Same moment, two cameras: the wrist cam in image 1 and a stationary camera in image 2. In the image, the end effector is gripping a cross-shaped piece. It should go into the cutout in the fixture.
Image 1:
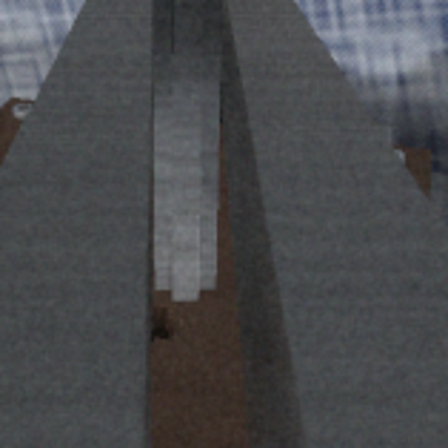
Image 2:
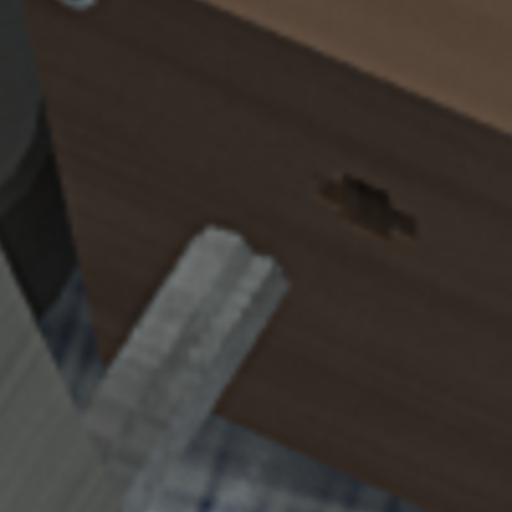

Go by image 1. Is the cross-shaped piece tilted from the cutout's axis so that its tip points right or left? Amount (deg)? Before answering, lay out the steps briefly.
Tip at [185, 284]
30 mm back along its center line: [186, 73]
If it were straight, that would be at [172, 71]
The difference has a component of 13.8 px right
At about 8.5 px/mm, that's 13.8 / 8.5 = 1.6 mm
Its rear end leans asin(1.6 / 30) = 3° that way, so its tip points left
=> Left, 3°

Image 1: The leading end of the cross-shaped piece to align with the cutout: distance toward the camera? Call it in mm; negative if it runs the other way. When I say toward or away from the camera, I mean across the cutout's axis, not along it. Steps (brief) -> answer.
Image 1: tip at [185, 284], cutout at [146, 323]
Image 2: tip at [246, 255], cutout at [364, 208]
Let g be the gap along the axis, d the offset away from image 1's camera, and s the offset to the right in image 1
s ≈ 5.4 mm
In image 1 it looks 4.4 mm out along the axis: 0.8 g + 0.6 d - 0.01 s = 4.4
In image 2 it looks -6.2 mm across the axis (right is positive): 0.6 d - 0.8 s = -6.2
Solving: g = 7.9 mm, d = -3.1 mm
=> -3.1

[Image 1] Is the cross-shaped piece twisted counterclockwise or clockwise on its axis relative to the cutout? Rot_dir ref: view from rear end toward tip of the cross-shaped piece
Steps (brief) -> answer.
Across its tip, its midline runs from [158, 284] to [211, 284]
Matched to the cutout, that would run from [160, 279] to [209, 290]
So it's rolled about 21° counterclockwise
=> Counterclockwise
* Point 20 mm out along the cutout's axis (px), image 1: [136, 193]
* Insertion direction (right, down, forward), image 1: [0.05, 0.92, 0.40]
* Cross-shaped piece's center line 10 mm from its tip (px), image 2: [179, 358]
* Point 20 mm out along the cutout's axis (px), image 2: [246, 420]
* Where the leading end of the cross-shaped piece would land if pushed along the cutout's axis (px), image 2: [293, 172]
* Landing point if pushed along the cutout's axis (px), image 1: [188, 335]
